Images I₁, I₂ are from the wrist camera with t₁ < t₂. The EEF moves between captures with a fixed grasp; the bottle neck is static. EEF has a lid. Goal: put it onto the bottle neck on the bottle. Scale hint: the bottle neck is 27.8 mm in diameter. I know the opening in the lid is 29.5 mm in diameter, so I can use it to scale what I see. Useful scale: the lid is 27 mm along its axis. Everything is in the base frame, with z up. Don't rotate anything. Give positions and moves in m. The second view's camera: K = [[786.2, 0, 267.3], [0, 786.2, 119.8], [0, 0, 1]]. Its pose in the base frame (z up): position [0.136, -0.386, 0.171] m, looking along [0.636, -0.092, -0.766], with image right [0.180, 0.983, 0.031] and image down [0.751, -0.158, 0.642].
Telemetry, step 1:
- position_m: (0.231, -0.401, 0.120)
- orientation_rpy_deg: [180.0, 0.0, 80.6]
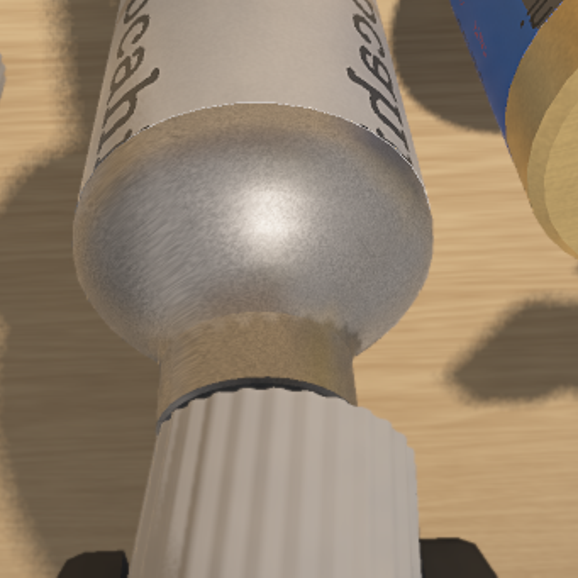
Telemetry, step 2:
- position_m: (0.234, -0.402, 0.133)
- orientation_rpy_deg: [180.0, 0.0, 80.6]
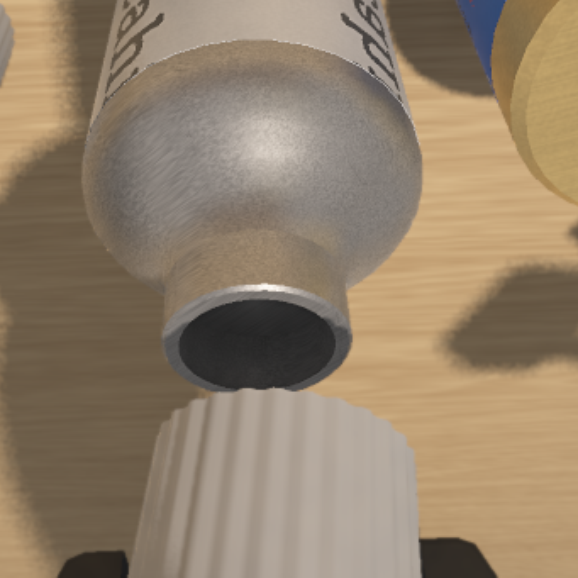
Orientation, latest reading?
[180.0, 0.0, 80.6]
